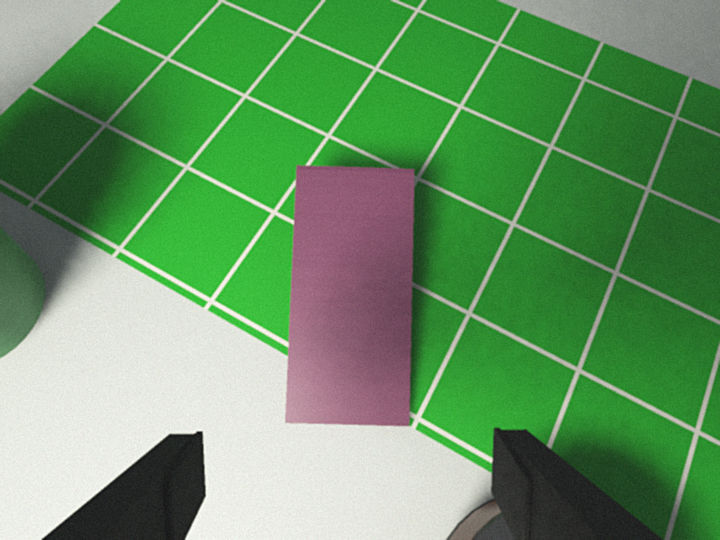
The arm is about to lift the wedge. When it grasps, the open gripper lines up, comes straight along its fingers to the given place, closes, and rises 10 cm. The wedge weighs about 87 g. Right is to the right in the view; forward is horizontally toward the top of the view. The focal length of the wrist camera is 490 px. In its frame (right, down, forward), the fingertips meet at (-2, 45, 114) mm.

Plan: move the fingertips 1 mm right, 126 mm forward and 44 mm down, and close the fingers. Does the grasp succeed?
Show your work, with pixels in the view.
Open fingertips: (271, 134) and (434, 134)
Their height above the table: 46 mm
Way in: clear.
Between the pads: nothing. They close 35 mm to the side of it.
Answer: No.

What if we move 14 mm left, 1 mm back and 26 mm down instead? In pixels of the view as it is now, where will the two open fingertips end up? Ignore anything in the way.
(178, 467) and (416, 464)
